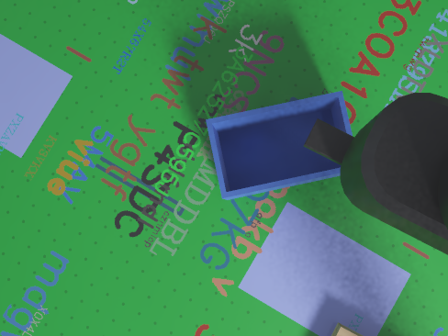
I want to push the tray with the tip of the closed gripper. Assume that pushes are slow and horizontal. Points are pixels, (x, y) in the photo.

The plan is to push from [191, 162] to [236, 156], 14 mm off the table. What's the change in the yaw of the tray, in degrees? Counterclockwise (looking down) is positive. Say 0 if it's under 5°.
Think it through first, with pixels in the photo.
In the photo, it goes mostly right.
The center of mass is at [281, 148].
The push's line passes through the center of mass.
Pushing right, through the center of mass, slides it with almost no turn.
Answer: 0
